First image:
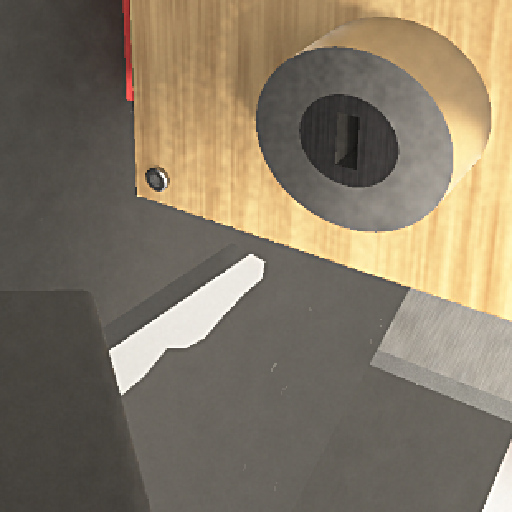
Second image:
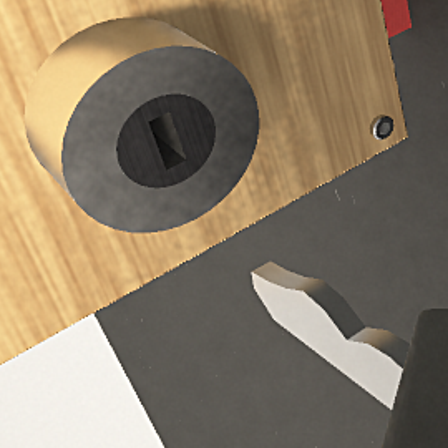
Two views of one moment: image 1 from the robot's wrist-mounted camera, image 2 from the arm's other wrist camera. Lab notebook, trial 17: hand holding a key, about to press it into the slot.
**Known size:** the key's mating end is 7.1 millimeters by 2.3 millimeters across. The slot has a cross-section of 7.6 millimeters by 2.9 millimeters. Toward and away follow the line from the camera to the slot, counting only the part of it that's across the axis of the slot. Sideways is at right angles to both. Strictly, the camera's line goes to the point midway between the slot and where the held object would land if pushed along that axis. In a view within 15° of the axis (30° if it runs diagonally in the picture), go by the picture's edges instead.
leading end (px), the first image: (253, 265)
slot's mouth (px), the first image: (347, 141)
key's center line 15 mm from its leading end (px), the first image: (161, 329)
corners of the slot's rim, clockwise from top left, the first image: (337, 112), (359, 117), (356, 170), (335, 164)
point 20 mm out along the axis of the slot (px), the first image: (273, 203)
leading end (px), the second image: (262, 274)
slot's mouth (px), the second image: (167, 141)
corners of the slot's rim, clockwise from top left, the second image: (148, 121), (169, 111), (186, 160), (166, 170)
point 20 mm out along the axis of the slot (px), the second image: (241, 202)
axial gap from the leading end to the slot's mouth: 33 mm
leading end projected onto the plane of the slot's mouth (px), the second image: (135, 159)
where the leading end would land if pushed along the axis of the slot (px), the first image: (382, 147)

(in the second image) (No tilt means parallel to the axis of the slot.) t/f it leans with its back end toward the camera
false

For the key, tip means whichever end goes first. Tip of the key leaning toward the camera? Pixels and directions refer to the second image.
Yes

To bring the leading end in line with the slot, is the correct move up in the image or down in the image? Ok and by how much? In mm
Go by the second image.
4 mm up

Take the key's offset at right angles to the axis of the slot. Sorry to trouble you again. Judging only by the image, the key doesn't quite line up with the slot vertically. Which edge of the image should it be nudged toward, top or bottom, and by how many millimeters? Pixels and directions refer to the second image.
Top, 4 mm

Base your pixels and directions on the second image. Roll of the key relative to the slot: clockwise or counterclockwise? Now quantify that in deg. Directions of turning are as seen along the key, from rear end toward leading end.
7° clockwise

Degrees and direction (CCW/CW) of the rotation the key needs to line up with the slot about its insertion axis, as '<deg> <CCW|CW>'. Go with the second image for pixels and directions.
7 CCW

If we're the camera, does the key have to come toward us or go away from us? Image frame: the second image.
away from us

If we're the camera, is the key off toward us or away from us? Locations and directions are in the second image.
toward us

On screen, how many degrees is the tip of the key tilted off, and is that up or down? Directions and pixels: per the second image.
4°, down

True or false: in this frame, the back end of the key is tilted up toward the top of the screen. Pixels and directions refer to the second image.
True

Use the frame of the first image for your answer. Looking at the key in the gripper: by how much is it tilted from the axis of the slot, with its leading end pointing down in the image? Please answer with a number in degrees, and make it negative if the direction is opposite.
5

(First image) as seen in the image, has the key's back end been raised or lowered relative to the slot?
it's been raised.
